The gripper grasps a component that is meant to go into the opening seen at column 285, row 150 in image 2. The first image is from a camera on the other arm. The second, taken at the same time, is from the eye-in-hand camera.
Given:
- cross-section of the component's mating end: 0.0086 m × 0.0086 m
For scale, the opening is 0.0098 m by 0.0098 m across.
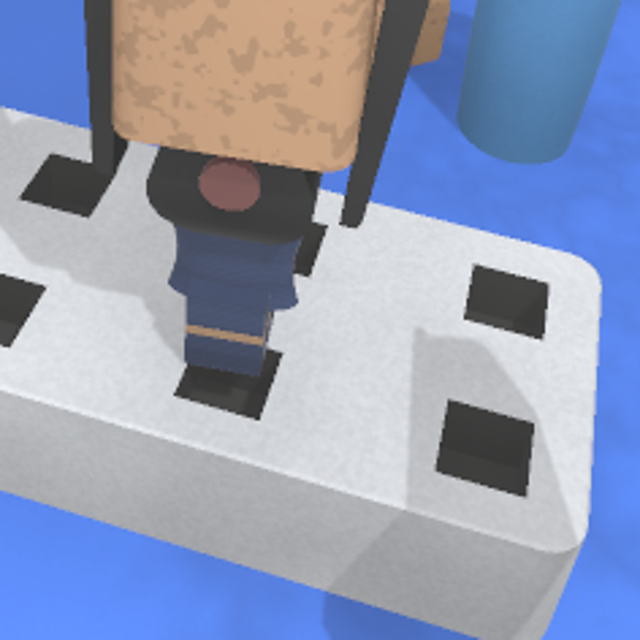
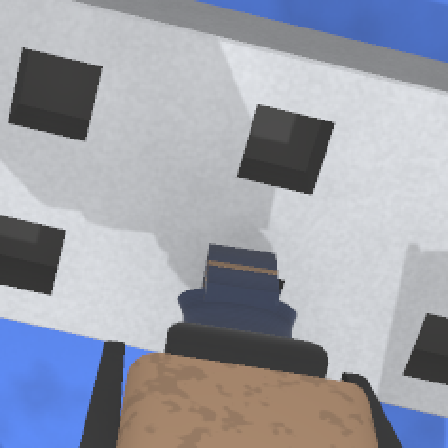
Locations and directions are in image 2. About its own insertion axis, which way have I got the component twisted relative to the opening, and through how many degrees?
Counterclockwise, through 6 degrees.
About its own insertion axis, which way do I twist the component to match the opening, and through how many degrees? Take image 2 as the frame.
Clockwise, through 6 degrees.
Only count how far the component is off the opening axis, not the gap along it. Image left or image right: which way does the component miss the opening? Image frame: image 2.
Image left
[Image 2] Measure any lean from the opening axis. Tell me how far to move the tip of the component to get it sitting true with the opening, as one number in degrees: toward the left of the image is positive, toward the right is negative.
2°
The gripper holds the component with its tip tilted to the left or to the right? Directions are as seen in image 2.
The tip is tilted to the right.
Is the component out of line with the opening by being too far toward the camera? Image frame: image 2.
No
